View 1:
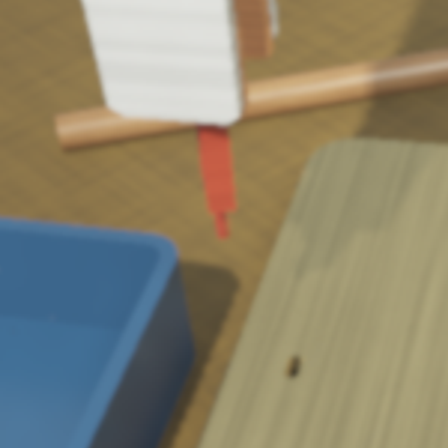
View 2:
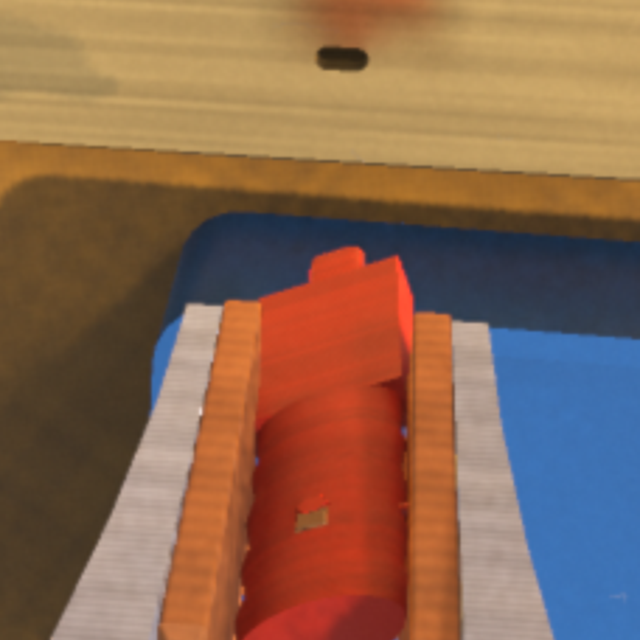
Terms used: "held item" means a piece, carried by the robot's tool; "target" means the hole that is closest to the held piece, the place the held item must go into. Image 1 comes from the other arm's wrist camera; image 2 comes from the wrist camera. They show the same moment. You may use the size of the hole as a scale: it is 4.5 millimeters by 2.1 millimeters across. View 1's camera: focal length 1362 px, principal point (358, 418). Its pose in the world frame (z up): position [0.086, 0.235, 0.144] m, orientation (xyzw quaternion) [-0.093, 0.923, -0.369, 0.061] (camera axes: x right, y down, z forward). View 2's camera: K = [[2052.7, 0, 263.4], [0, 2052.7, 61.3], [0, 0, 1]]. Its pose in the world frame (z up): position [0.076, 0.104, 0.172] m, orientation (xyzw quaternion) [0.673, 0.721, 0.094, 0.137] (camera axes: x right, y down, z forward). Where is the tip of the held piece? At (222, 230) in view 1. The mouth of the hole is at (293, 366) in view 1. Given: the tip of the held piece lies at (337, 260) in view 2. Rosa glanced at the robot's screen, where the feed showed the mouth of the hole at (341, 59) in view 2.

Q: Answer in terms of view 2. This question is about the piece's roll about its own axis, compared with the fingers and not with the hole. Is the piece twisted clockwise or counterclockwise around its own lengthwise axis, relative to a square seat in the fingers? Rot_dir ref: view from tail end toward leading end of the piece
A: Counterclockwise

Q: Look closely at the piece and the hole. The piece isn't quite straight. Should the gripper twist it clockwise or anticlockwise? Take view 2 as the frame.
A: clockwise

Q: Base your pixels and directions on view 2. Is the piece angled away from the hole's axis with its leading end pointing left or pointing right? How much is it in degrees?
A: 1 degree left

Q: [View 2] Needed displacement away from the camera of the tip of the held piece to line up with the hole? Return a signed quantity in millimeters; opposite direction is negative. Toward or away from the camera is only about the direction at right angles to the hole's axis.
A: -7

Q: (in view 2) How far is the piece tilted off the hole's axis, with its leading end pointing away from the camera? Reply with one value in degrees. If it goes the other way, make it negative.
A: +2

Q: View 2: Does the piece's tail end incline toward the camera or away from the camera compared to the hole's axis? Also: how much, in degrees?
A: 2 degrees toward
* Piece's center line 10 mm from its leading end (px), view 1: (216, 167)
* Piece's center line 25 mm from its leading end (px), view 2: (330, 412)
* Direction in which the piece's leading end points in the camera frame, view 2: [0.05, -0.28, 0.96]
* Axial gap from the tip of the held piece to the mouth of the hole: 24 mm
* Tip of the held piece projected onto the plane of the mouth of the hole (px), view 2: (348, 141)
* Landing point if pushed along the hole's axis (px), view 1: (242, 365)
